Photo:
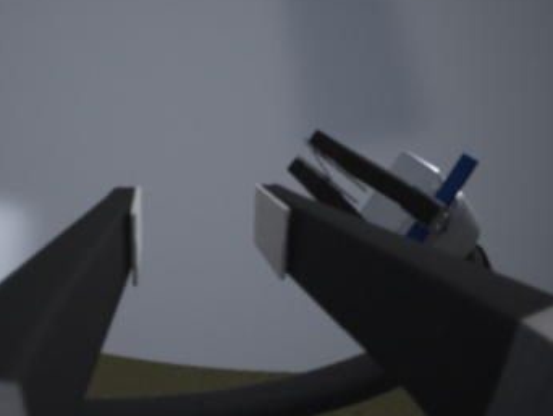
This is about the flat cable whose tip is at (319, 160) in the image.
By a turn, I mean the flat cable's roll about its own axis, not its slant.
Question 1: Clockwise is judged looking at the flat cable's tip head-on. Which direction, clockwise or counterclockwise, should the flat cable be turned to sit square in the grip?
Counterclockwise

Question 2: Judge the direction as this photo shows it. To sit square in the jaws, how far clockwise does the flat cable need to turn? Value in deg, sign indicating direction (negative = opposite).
-19.5
